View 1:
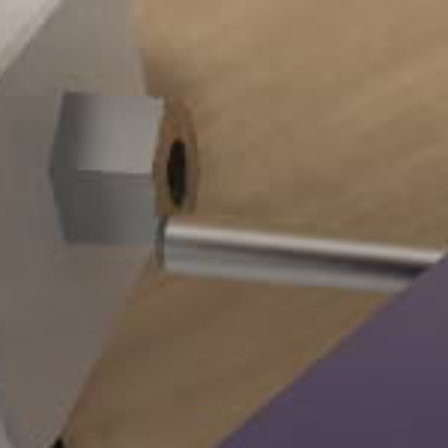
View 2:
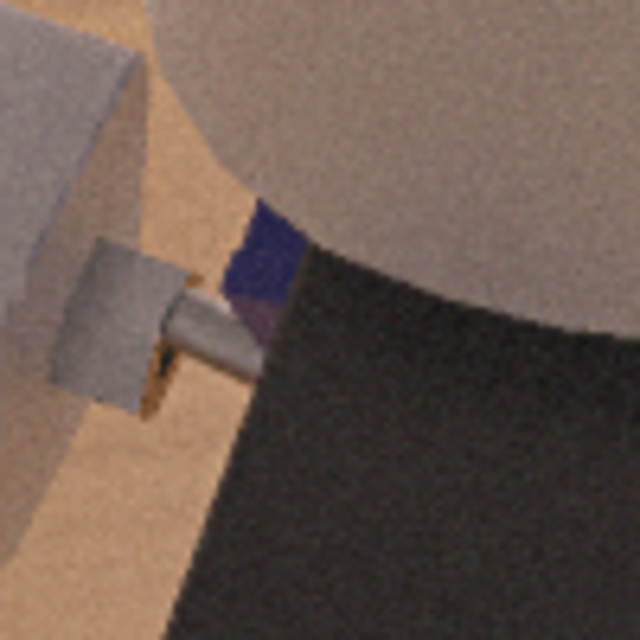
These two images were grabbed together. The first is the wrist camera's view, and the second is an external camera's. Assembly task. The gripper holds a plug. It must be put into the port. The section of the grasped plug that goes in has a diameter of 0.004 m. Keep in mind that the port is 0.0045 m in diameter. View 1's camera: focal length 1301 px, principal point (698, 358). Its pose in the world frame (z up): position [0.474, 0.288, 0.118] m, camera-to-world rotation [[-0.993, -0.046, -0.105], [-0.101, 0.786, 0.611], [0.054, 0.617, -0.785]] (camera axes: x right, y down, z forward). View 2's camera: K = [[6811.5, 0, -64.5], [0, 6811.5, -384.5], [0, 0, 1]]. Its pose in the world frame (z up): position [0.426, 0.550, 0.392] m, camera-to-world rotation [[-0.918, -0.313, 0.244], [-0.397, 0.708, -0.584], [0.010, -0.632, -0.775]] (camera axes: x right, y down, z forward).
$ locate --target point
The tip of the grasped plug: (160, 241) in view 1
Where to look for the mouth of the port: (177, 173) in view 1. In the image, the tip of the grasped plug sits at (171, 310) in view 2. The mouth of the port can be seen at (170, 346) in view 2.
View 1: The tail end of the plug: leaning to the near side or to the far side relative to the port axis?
Far side

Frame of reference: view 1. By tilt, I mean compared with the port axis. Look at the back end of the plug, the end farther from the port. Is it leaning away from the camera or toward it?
Away

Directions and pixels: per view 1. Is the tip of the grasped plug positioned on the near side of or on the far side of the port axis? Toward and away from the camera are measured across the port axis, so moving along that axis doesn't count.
Near side

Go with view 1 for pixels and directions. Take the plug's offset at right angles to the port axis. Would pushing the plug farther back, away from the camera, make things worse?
No

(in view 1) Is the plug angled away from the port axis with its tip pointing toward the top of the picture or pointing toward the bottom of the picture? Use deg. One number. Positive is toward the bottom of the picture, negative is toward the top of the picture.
-3

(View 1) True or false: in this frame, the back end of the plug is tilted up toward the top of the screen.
False
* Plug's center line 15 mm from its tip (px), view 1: (408, 265)
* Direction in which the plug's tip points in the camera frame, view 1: [-0.97, -0.09, -0.22]
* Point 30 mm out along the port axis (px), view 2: (634, 516)
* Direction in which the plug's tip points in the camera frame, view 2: [-0.87, -0.42, 0.25]
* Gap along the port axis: 0.3 mm
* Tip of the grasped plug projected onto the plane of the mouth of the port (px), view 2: (166, 308)
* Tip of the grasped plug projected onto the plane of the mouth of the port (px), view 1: (155, 240)
